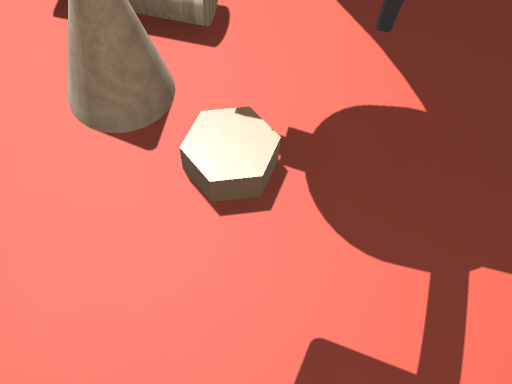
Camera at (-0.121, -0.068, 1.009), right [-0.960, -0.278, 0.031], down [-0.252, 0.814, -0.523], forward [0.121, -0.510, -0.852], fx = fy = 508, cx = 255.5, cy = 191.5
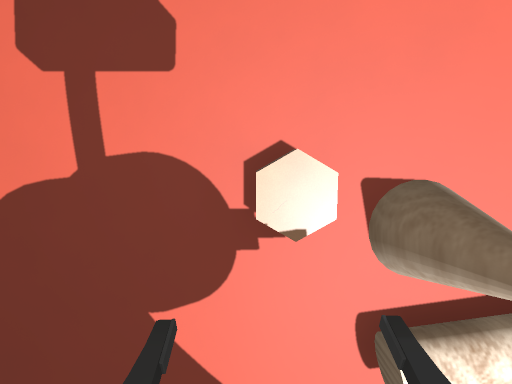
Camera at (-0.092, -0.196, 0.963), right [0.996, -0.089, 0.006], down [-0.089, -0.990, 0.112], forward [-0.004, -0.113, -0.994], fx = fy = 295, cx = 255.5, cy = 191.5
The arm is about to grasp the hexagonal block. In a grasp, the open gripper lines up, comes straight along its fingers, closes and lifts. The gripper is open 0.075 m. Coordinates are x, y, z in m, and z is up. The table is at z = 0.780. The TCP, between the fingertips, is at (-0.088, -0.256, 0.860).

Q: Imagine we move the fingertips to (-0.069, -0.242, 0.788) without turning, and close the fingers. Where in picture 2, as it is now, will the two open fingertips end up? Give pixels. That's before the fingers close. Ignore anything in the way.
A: (236, 232) and (360, 230)

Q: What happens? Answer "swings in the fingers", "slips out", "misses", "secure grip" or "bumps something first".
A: slips out

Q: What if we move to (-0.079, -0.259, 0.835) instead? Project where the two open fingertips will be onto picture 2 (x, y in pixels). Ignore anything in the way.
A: (212, 296) and (377, 293)

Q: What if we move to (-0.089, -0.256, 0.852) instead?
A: (180, 311) and (369, 308)

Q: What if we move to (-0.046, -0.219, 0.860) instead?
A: (283, 214) and (494, 211)

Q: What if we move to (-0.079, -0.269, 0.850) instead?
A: (209, 337) and (393, 334)

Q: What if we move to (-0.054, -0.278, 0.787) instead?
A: (266, 286) and (386, 284)
